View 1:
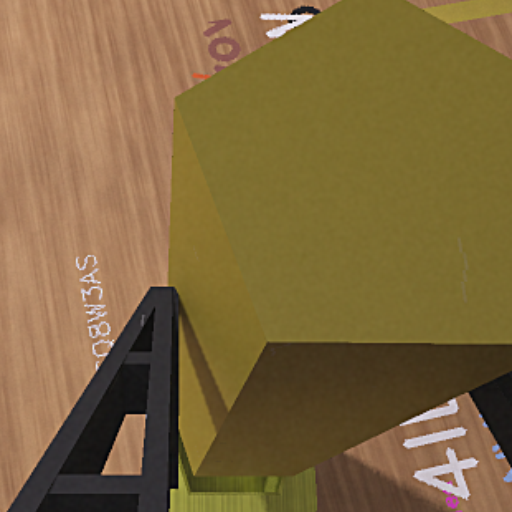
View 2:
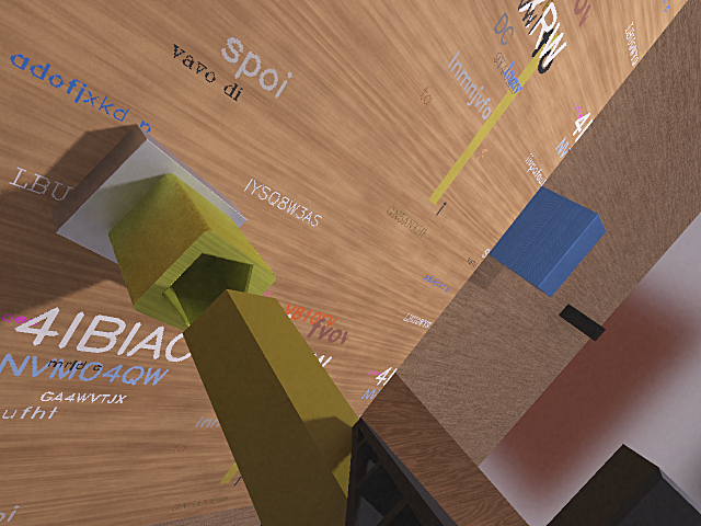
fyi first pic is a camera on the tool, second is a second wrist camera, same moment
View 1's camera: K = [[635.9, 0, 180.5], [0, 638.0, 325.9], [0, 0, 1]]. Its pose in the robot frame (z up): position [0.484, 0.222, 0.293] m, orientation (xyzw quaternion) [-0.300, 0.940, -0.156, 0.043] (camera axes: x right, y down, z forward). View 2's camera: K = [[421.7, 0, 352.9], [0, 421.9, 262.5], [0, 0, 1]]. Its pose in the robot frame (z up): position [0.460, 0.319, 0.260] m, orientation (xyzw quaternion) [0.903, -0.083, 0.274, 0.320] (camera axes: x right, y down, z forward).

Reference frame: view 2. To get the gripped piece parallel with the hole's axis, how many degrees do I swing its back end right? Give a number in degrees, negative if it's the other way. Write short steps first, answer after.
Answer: Tip at x=233, y=325
50 mm back along its center line: x=283, y=418
If it were straight, that would be at x=286, y=416
The difference has a component of 2.9 px left
At about 3.03 px/mm, that's 2.9 / 3.03 = 1.0 mm
Its back end leans asin(1.0 / 50) = 1° that way, so its tip points right
=> 1
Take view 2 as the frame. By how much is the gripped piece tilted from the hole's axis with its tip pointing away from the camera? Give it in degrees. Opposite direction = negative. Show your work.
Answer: If it were straight, the gripped piece would be seen about 47° from end-on
It's seen about 47° from end-on
Its back end leans 47 - 47 = 0°
=> 0
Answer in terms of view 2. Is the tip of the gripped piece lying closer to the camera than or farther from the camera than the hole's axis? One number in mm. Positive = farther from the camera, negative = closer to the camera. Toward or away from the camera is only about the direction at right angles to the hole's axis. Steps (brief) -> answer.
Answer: Tip at x=233, y=325, hole at x=211, y=291
Gap along the axis ≈ 24.1 mm
Pushed straight in, it lands at x=214, y=292
Its miss has a component of 2.7 px farther from the camera
Scale that way ≈ 1.64 px/mm
Offset = 2.7 / 1.64 = 1.6 mm
=> 1.6
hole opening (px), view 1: x=233, y=431
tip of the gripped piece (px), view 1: x=241, y=409
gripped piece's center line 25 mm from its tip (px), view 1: x=255, y=386
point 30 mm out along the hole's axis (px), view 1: x=244, y=411
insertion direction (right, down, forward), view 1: [-0.01, 0.32, 0.95]
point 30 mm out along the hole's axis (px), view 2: x=235, y=333
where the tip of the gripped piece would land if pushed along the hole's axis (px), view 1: x=232, y=425
